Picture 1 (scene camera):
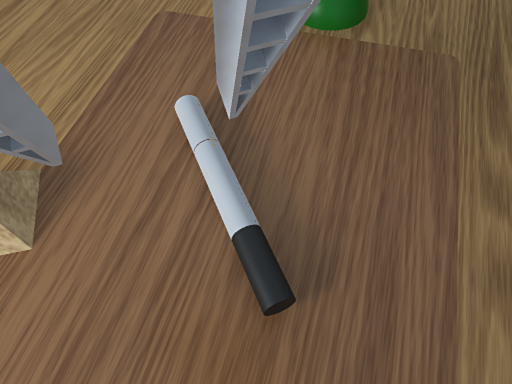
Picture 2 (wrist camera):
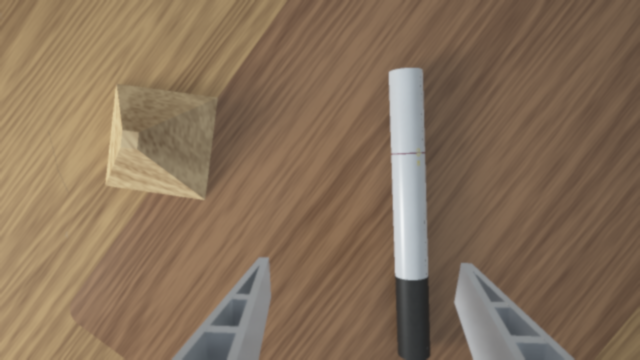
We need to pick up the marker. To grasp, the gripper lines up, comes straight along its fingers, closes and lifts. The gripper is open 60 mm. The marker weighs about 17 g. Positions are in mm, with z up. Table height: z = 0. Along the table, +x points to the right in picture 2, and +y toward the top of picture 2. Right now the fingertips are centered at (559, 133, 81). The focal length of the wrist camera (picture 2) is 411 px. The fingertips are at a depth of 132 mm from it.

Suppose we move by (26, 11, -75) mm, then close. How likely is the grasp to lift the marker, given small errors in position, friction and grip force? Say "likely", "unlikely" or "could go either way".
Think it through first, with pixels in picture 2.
Open fingertips: (344, 211) and (466, 214)
Their height above the table: 6 mm
Way in: clear.
The fingers overlap it by 13 mm from their tips.
Width at the pads: 16 mm
Once gripped, the pads press on it head-on.
Weight: about 17 g
Center of mass: (409, 215)
The pads can hold that.
Answer: likely

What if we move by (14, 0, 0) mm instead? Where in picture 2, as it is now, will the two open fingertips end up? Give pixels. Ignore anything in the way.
(313, 278) and (502, 283)

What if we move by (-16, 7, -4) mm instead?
(224, 253) and (405, 258)
